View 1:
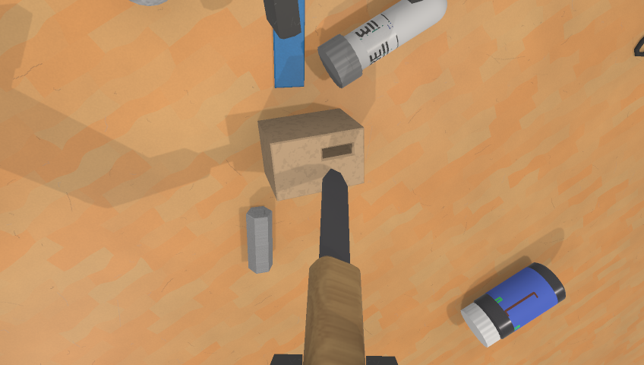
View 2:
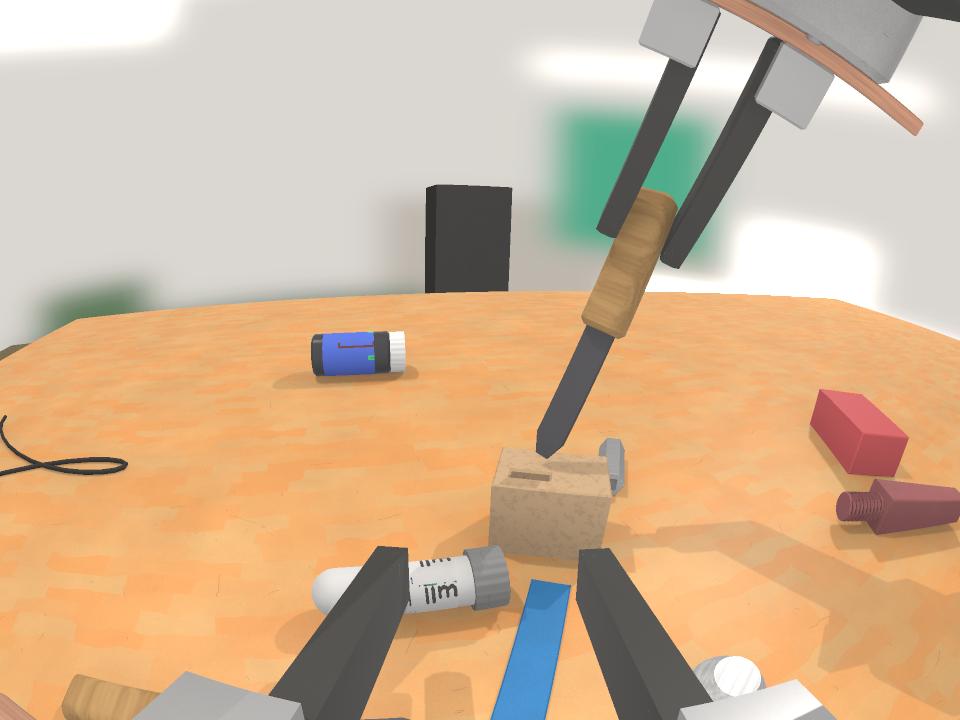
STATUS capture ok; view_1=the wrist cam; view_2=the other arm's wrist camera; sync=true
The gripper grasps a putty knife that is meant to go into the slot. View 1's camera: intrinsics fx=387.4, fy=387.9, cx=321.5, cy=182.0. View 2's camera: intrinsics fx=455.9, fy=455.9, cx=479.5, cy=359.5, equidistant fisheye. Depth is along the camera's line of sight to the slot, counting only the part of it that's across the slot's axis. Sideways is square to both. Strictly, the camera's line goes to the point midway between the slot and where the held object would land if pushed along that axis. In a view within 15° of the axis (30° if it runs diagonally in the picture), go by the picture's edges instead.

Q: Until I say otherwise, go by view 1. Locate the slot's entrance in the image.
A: [337, 151]
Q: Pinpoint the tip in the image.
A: [335, 171]
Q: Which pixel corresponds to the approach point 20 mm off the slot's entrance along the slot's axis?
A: [353, 168]
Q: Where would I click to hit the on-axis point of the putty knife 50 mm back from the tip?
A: [334, 256]
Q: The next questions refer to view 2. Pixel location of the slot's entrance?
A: [530, 474]
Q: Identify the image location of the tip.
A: [541, 455]
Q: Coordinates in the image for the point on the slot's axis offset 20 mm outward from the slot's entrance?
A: [534, 429]
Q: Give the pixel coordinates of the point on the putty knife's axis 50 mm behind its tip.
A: [596, 341]
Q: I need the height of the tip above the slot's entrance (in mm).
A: 4.9 mm
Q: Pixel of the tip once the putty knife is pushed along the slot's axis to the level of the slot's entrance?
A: [540, 465]
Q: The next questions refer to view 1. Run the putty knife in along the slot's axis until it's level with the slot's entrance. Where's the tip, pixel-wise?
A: [331, 167]
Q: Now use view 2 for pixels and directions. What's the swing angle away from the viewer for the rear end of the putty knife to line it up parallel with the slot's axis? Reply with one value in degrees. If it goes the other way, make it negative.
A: -14
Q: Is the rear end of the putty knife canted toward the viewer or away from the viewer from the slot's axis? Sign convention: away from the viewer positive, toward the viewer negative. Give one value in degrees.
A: 14
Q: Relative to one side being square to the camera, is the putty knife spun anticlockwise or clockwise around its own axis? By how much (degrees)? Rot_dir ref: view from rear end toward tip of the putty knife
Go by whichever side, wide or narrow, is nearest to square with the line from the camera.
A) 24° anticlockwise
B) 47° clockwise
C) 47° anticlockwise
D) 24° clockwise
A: D
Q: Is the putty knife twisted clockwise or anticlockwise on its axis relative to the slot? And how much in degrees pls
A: clockwise, 31°
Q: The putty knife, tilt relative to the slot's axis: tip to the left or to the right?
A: left
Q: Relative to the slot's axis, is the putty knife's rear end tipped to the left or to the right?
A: right
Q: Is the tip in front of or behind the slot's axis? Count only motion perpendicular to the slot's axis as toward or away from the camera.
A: behind
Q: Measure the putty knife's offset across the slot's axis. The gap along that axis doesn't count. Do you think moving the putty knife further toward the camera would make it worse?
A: No
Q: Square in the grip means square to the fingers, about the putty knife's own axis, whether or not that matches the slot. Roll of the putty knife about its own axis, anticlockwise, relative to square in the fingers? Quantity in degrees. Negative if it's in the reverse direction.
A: -31
